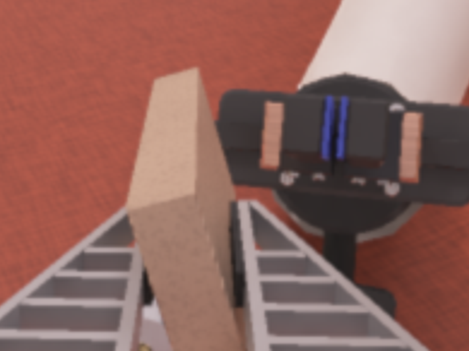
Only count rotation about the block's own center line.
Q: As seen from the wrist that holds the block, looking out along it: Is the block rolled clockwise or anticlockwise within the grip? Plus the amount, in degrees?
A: 17 degrees anticlockwise
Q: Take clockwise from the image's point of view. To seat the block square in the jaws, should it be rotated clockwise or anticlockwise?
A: clockwise
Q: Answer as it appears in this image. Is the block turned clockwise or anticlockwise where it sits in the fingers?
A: anticlockwise
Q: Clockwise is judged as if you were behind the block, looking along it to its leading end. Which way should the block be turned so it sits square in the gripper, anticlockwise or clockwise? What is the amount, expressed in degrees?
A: 17 degrees clockwise
